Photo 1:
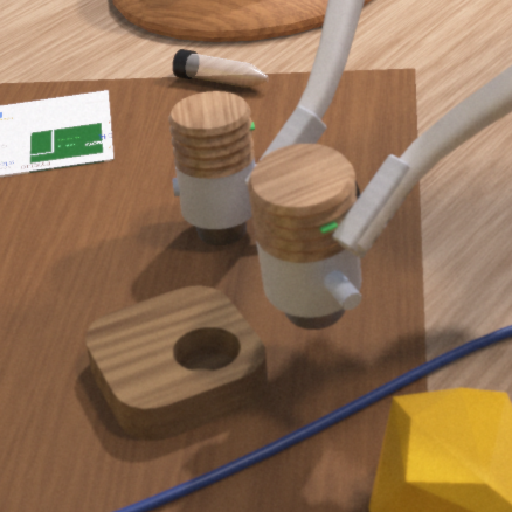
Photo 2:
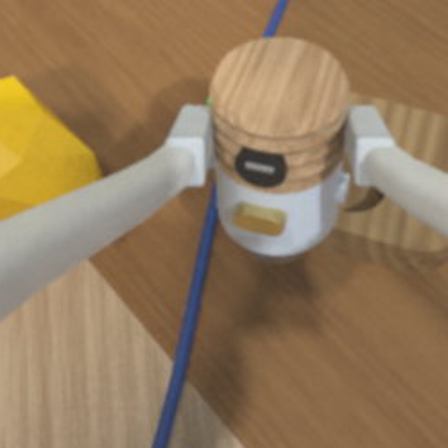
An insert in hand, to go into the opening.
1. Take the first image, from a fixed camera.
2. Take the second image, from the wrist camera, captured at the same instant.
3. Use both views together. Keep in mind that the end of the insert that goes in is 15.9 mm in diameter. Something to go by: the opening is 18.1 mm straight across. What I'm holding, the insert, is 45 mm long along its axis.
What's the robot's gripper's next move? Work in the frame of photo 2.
Tilt the insert's tail end 5° right and 6° towards the camera, pivoting on its tip. Shift the insert 13.7 mm right and 25.6 mm away from the camera. Then slide it straight in.
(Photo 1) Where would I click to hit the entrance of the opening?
(206,348)
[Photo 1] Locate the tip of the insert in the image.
(315,308)
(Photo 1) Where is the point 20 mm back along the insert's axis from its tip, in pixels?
(308,251)
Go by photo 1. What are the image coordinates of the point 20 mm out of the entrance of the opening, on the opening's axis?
(198,289)
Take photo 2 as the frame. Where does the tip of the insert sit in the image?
(277,233)
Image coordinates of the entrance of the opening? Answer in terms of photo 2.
(350,180)
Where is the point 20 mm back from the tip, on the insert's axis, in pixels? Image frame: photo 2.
(278,171)
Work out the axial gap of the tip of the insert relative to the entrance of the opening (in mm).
11.6
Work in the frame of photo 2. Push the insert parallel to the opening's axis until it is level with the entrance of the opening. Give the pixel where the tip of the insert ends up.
(273,259)
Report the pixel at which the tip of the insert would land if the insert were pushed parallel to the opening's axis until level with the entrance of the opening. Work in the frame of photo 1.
(316,342)
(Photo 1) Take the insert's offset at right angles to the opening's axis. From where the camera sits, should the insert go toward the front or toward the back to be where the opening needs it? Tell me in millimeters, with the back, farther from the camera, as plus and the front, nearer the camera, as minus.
+1.1 mm
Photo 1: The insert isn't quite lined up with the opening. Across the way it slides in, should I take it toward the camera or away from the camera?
away
